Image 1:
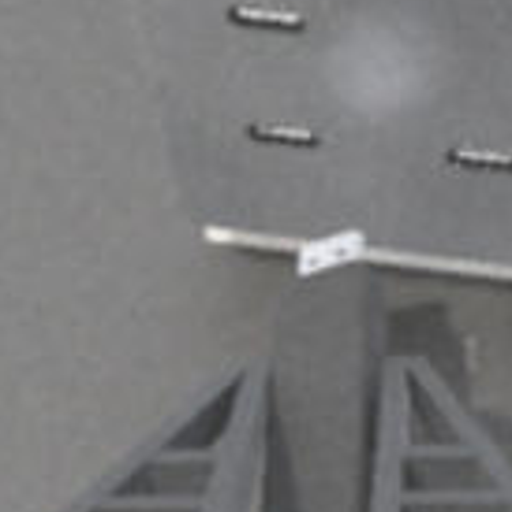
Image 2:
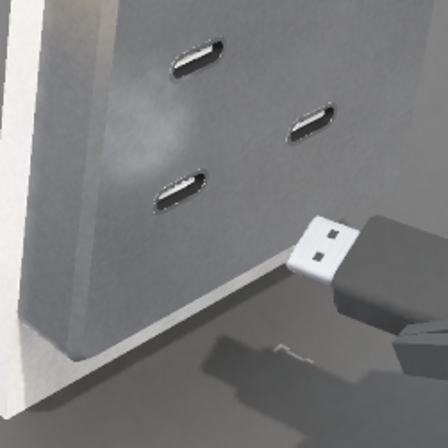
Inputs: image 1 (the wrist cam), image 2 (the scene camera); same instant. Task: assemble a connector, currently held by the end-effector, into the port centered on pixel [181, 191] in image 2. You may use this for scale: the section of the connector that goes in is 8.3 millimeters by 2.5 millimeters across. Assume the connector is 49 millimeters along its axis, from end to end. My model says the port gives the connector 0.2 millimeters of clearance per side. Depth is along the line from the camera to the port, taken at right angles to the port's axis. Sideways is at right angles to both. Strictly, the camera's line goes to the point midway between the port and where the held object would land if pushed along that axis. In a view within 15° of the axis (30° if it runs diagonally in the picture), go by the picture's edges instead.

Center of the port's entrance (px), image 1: (282, 136)
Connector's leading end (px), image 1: (332, 244)
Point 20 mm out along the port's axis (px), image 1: (243, 261)
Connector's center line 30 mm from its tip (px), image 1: (324, 441)
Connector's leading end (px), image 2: (302, 242)
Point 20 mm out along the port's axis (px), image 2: (309, 271)
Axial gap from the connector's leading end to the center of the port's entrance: 12.5 mm
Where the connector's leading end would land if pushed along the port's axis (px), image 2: (224, 194)
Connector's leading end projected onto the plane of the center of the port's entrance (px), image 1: (354, 168)
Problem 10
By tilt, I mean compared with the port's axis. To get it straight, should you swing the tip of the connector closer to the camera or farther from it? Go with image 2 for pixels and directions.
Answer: farther
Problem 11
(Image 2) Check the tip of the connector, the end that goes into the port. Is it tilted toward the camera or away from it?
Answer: Toward the camera
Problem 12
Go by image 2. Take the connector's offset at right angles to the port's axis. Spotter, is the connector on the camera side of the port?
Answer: No
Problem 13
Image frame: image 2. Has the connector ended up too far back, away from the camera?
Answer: Yes
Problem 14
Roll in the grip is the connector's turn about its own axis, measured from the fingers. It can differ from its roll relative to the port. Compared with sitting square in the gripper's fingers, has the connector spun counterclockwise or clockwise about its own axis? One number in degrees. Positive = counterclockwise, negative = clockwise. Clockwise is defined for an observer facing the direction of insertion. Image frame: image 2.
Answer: 23
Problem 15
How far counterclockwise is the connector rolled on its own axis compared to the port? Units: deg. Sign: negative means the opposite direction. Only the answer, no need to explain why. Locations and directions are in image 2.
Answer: 23
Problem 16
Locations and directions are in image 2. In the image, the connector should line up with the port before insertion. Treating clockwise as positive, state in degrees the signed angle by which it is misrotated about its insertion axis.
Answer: -23°
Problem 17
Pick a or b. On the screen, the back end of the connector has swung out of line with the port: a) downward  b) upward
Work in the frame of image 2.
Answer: b
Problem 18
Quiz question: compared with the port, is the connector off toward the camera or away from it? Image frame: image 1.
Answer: Away from it
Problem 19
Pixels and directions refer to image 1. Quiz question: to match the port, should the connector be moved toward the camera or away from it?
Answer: Toward it
